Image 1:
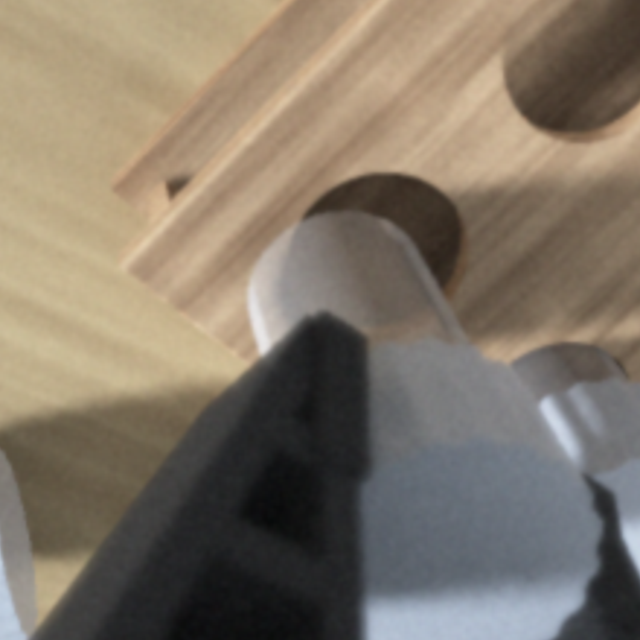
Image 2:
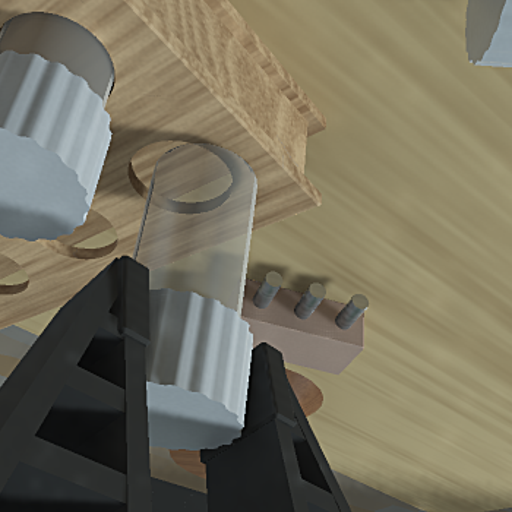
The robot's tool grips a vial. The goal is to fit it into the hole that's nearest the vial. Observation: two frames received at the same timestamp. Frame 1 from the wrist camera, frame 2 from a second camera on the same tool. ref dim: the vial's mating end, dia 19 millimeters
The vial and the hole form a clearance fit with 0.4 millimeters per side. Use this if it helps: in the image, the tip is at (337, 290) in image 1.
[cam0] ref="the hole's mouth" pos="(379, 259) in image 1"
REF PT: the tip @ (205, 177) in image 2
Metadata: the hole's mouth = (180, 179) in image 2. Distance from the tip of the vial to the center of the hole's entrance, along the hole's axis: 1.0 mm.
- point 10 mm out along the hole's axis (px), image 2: (171, 221)
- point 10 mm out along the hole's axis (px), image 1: (400, 302)
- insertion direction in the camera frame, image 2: [0.15, -0.81, 0.56]
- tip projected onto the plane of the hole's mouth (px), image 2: (206, 173)
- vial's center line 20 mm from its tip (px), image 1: (377, 387)
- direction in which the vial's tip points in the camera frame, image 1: [-0.26, -0.48, 0.84]
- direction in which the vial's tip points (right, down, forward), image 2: [0.15, -0.81, 0.56]
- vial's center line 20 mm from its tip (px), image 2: (189, 266)
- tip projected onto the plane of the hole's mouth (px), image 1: (335, 286)
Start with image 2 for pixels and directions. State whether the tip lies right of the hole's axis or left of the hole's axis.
right
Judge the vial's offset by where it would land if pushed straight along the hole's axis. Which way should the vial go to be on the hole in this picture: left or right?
left
